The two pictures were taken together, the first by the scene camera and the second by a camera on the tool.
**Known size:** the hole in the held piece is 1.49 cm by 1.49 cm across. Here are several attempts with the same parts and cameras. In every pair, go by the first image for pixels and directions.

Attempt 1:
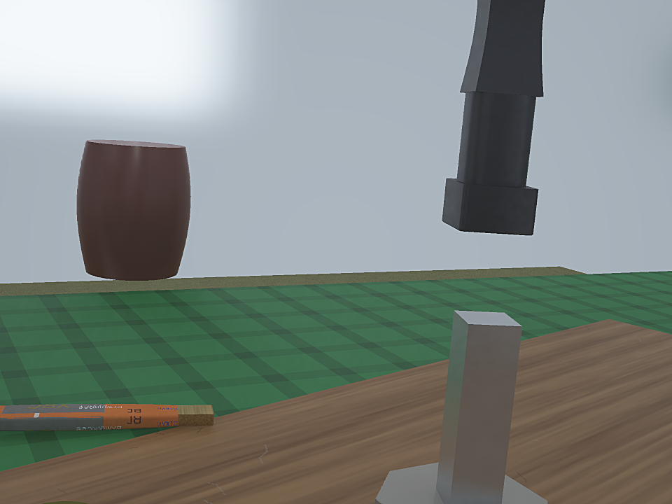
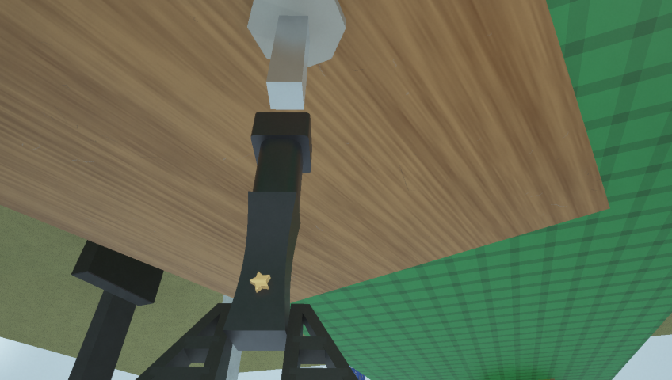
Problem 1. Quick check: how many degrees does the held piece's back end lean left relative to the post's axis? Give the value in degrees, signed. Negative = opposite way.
0

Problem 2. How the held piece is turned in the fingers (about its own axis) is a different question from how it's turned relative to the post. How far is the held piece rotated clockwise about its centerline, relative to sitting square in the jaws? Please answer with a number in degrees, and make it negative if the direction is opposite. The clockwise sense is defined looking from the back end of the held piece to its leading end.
0

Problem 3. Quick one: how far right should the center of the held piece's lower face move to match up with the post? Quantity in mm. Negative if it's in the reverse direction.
+2.9

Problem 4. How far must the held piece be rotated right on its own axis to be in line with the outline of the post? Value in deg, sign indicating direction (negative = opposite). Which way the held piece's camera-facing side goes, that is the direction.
0

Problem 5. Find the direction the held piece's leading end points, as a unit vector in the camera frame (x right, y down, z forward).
[-0.08, 0.98, 0.16]

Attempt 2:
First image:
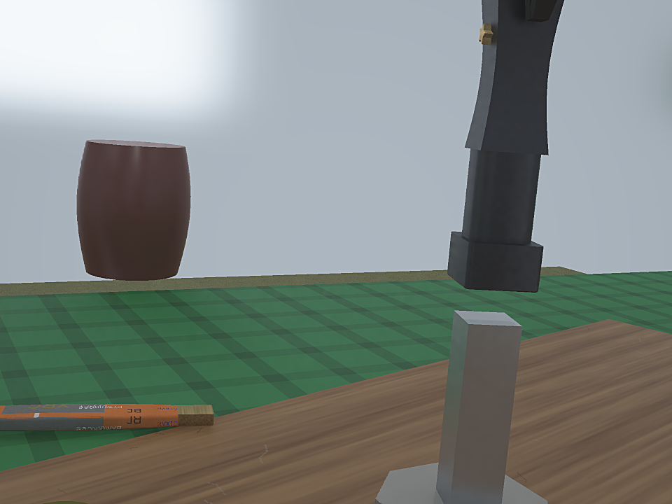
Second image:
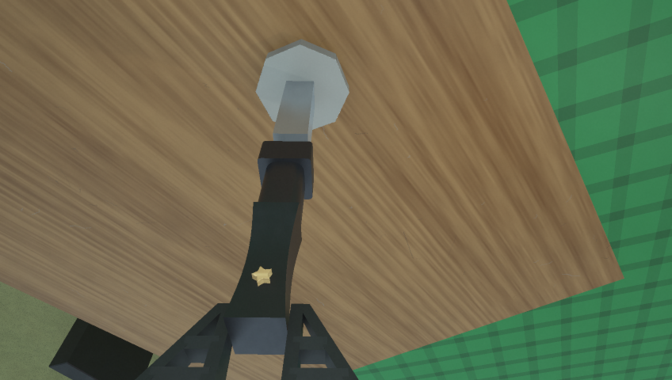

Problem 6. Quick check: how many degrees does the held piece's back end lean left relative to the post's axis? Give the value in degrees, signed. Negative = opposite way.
0

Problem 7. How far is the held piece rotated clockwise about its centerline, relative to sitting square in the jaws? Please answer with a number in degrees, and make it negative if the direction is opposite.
0

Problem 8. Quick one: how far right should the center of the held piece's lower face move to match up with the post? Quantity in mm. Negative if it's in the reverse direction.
0.0

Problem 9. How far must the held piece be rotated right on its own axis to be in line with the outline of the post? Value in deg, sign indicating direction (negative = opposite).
0

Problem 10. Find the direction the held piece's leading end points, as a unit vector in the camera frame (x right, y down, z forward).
[-0.07, 0.98, 0.17]
